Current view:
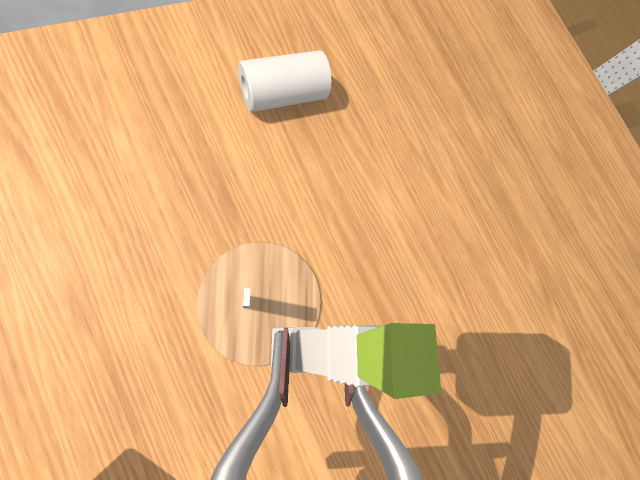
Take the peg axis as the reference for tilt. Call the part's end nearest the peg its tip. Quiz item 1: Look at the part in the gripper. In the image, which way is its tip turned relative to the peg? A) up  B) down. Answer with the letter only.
B

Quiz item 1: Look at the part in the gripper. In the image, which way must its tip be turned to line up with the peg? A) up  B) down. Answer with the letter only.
A

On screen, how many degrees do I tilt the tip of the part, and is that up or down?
2.9°, up

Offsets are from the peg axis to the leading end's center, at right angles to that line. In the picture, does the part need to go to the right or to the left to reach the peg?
It needs to go to the left.

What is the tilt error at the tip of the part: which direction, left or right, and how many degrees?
Left, 17.1°

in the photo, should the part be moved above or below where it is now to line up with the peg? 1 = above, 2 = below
1

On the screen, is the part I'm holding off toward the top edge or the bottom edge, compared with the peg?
bottom

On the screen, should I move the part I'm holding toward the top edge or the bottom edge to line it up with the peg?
top
